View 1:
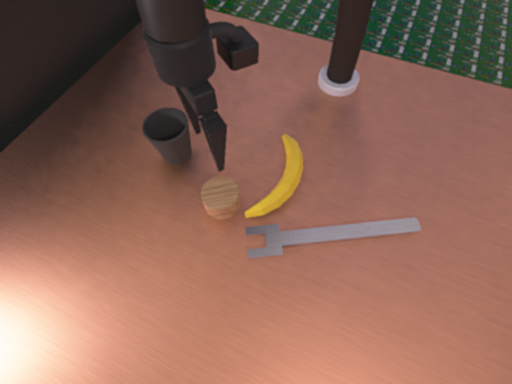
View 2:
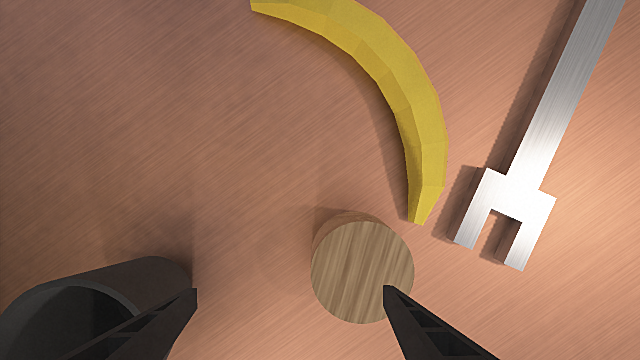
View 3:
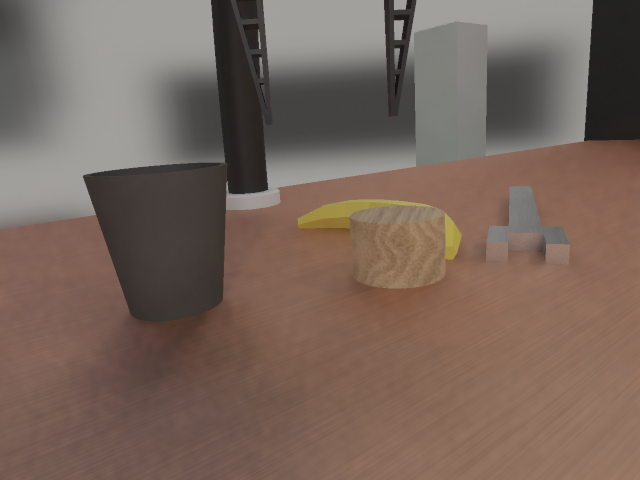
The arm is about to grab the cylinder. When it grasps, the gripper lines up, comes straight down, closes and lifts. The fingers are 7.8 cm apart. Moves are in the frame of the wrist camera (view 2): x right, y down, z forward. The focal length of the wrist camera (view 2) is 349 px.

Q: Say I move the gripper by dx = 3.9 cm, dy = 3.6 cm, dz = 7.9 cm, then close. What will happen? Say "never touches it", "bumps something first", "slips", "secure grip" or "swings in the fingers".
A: slips
